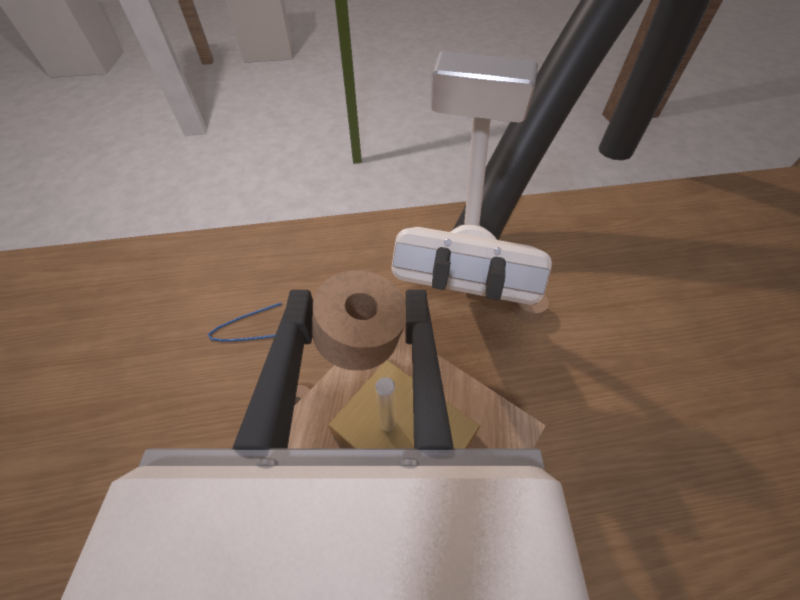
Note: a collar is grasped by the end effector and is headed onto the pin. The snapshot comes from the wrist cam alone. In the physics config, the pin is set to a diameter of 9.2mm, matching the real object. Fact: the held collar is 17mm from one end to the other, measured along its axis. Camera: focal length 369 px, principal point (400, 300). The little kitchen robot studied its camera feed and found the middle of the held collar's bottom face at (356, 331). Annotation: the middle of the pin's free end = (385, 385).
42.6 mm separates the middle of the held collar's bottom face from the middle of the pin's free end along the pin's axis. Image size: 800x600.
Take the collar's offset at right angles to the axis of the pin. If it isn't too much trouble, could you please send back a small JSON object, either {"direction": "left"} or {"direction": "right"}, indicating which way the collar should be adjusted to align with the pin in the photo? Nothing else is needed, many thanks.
{"direction": "right"}

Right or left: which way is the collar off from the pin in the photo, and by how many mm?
Left, 9.3 mm

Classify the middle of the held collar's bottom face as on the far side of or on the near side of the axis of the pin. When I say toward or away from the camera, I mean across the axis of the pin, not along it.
far side

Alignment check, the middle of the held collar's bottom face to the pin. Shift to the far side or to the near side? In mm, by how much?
near side, 3.9 mm

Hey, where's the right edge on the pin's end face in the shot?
(393, 384)

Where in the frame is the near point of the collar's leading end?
(359, 371)

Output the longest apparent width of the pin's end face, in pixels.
16 px

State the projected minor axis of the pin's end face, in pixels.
15 px

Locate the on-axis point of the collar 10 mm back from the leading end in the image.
(359, 317)

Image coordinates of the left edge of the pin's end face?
(377, 386)

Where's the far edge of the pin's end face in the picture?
(384, 378)

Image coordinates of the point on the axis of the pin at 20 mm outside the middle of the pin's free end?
(383, 365)

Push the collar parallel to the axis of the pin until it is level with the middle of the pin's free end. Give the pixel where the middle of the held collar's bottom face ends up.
(364, 380)

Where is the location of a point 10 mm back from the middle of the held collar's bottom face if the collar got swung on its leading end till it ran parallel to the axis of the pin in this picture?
(353, 316)

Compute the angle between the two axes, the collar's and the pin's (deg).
11.9 degrees
